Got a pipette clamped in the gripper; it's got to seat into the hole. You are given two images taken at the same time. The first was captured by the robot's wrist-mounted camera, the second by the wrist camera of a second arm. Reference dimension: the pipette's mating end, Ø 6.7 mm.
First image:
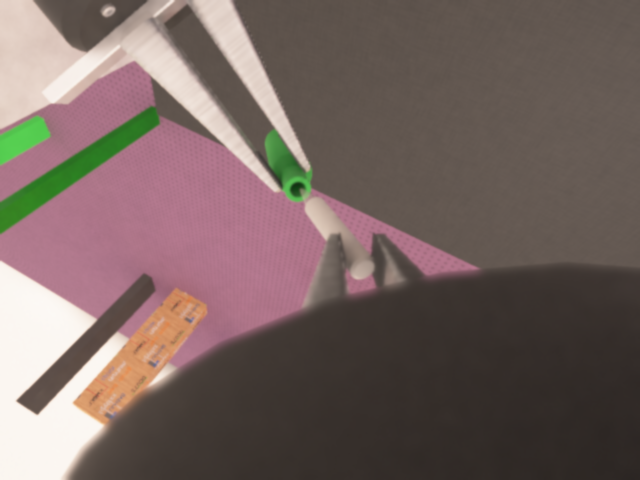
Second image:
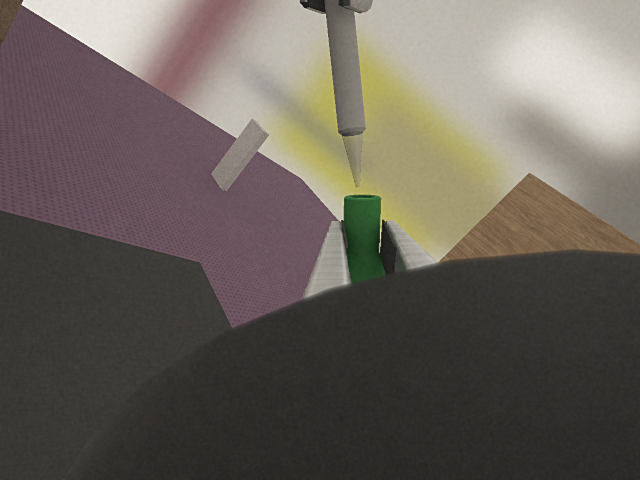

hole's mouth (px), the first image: [298, 189]
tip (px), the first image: [301, 189]
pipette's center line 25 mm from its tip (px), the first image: [321, 215]
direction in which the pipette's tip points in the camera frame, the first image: [-0.33, -0.52, 0.79]
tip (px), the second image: [357, 187]
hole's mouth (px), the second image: [362, 196]
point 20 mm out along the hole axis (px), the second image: [363, 131]
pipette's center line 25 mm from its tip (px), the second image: [349, 106]
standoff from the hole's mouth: 3.0 mm
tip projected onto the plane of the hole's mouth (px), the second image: [357, 196]
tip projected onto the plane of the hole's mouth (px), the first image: [300, 187]
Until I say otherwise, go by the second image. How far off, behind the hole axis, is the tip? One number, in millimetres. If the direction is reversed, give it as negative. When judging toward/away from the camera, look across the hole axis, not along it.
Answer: -0.3
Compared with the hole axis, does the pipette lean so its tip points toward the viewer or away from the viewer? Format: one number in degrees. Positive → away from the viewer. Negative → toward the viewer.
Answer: -9.5
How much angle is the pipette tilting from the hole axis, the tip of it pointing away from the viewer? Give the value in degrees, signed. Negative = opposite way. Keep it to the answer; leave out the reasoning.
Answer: -9.5
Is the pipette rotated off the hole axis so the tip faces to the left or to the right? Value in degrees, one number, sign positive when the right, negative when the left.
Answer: 7.0
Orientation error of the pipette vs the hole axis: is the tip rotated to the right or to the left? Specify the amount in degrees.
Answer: 7.0° right
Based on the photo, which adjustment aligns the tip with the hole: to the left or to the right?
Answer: right
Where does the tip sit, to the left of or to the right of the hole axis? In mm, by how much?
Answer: 1.5 mm left
